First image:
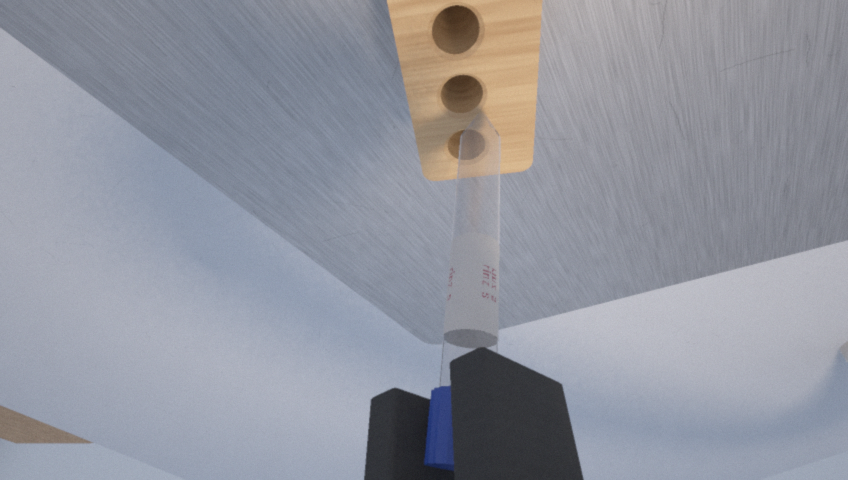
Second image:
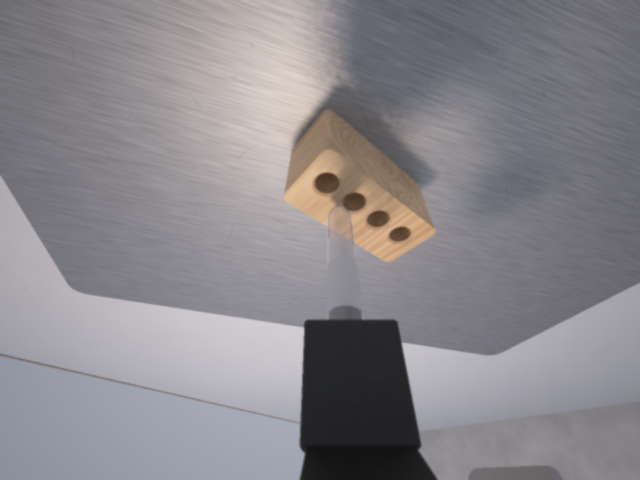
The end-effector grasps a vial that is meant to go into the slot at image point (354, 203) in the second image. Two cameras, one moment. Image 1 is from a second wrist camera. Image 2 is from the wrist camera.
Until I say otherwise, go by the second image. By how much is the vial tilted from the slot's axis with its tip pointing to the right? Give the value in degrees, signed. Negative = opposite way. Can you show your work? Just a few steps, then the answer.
Tip at (338, 206)
50 mm back along its center line: (342, 267)
If it were straight, that would be at (342, 279)
The difference has a component of 1.6 px to the right
At about 2.32 px/mm, that's 1.6 / 2.32 = 0.7 mm
Its rear end leans asin(0.7 / 50) = 1° that way, so its tip points to the left
Answer: -1

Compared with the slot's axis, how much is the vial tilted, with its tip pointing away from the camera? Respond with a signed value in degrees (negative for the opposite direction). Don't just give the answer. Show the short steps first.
Tip at (338, 206)
50 mm back along its center line: (342, 267)
If it were straight, that would be at (342, 279)
The difference has a component of 10.9 px nearer to the camera
At about 1.39 px/mm, that's 10.9 / 1.39 = 7.8 mm
Its rear end leans asin(7.8 / 50) = 9° that way, so its tip points further from the camera
Answer: 9

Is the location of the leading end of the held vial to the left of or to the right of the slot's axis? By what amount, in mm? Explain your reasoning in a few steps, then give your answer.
Tip at (338, 206), slot at (354, 203)
Gap along the axis ≈ 2.0 mm
Pushed straight in, it lands at (338, 203)
Its miss has a component of 15.5 px to the left
Scale that way ≈ 1.78 px/mm
Offset = 15.5 / 1.78 = 8.7 mm
Answer: left, 8.7 mm
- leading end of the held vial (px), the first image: (481, 116)
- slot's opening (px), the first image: (461, 96)
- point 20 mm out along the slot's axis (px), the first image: (465, 135)
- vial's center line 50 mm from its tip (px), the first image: (475, 245)
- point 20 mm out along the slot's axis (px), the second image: (356, 228)
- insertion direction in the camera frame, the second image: [0.02, -0.73, 0.69]
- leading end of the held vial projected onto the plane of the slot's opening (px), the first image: (480, 112)

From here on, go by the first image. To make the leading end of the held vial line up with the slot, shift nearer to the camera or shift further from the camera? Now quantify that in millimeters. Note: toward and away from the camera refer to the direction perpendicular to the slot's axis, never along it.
nearer, 6.9 mm

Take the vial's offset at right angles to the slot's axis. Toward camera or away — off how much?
6.9 mm away from the camera.

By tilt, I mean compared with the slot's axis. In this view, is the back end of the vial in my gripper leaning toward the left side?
Yes

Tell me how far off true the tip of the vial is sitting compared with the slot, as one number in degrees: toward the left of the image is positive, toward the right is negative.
-7°
